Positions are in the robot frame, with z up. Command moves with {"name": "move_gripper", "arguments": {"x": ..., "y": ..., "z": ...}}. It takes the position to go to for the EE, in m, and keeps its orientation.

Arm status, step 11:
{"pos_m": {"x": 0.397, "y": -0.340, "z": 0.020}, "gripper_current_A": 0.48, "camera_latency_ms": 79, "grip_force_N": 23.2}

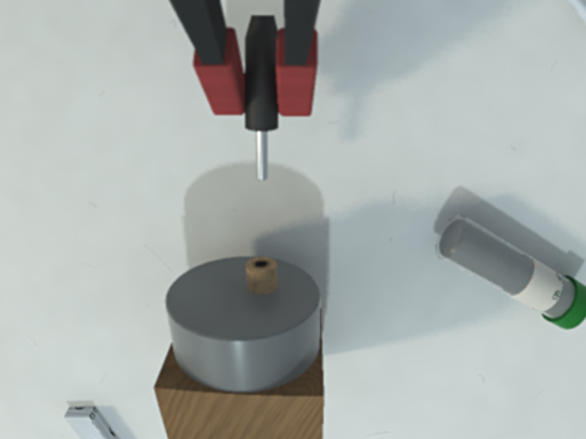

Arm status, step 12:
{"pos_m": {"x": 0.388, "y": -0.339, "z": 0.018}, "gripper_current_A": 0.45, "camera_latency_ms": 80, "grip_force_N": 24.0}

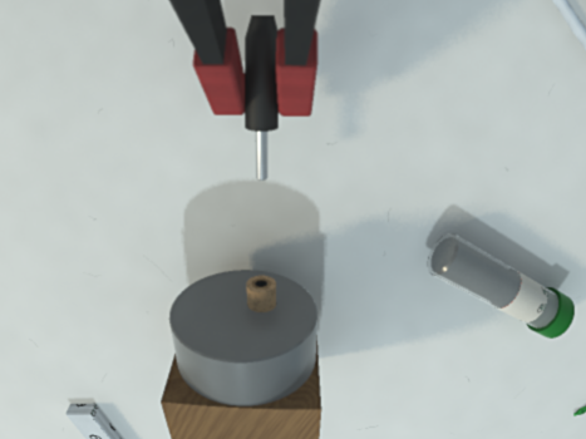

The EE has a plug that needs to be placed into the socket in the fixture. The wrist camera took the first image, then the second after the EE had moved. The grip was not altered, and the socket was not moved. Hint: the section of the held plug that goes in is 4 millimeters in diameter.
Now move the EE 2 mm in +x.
{"name": "move_gripper", "arguments": {"x": 0.390, "y": -0.339, "z": 0.018}}
